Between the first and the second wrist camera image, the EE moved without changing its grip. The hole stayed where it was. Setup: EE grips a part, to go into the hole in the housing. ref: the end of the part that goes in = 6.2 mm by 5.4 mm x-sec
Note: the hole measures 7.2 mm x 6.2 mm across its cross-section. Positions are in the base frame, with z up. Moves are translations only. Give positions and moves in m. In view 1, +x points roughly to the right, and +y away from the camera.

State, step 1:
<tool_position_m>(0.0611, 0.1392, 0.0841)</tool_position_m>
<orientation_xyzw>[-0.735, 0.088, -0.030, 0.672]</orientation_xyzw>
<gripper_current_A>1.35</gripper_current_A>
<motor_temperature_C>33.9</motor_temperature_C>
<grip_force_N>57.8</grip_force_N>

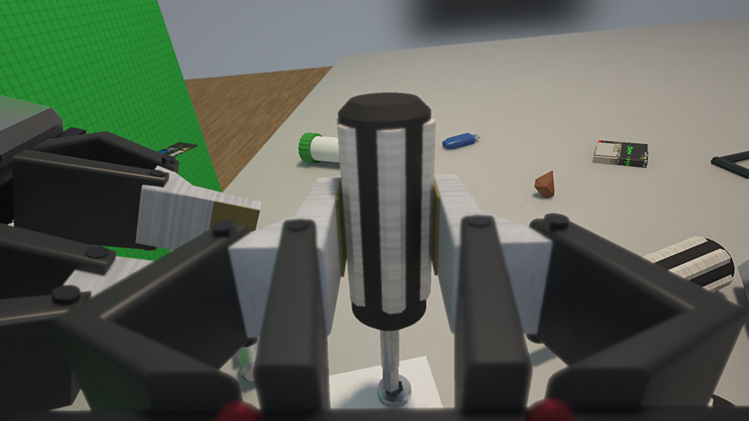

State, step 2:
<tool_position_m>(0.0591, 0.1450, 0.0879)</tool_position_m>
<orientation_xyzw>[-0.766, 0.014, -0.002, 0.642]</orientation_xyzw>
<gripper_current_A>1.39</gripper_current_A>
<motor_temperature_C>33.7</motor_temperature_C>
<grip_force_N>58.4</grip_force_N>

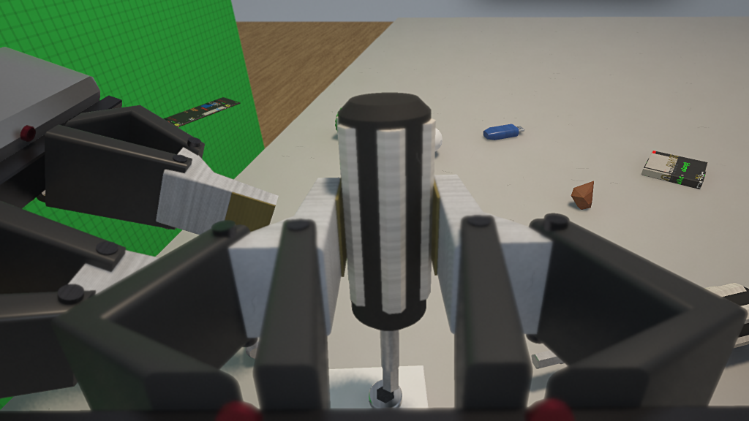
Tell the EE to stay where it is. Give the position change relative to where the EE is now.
(0.0000, 0.0000, 0.0000)
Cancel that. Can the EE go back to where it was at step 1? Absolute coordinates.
(0.0611, 0.1392, 0.0841)
